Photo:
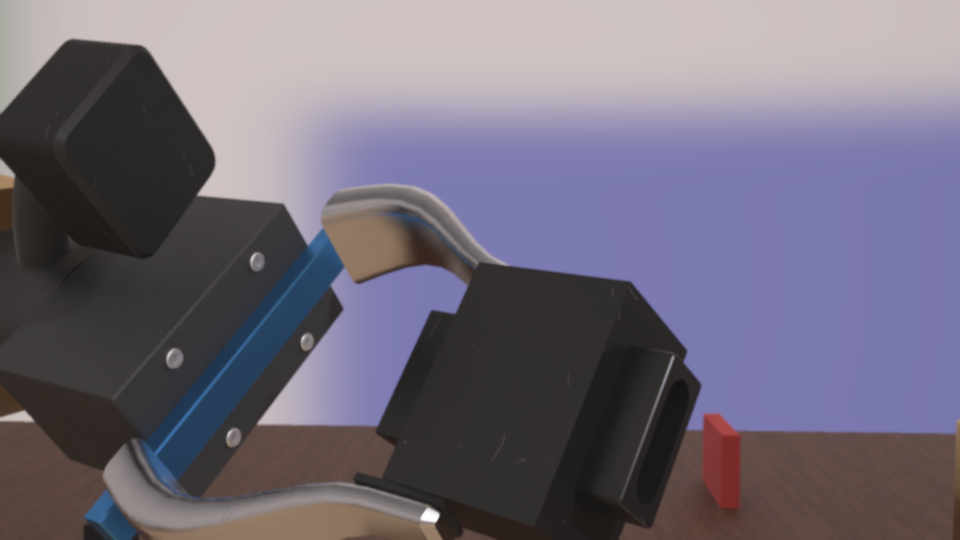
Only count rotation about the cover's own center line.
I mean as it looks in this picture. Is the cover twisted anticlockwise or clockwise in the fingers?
Anticlockwise

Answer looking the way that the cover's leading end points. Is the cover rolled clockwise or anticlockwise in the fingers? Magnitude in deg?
17° clockwise
